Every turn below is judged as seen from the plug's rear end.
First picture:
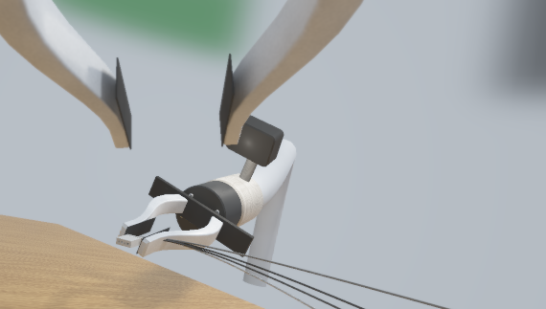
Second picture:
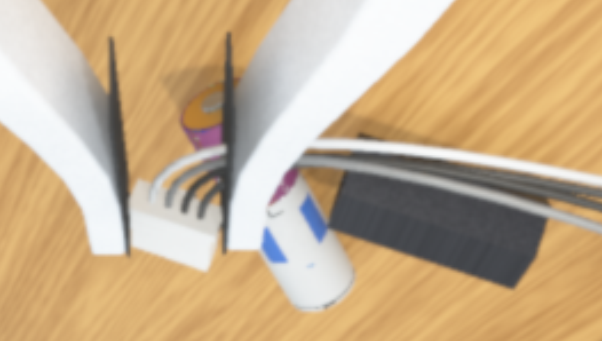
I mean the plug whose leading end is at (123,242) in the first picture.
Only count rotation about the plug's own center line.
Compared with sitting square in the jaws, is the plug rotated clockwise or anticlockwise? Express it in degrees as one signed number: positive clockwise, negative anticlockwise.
+22.0
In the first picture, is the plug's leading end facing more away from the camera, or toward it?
Toward
